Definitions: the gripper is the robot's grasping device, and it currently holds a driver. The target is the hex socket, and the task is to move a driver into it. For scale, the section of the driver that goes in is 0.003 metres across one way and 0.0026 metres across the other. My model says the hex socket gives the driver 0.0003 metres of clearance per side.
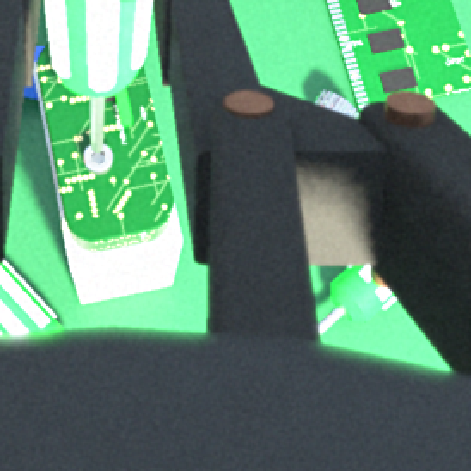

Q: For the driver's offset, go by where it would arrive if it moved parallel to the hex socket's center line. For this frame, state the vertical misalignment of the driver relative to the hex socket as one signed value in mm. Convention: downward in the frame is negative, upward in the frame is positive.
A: -1.8 mm
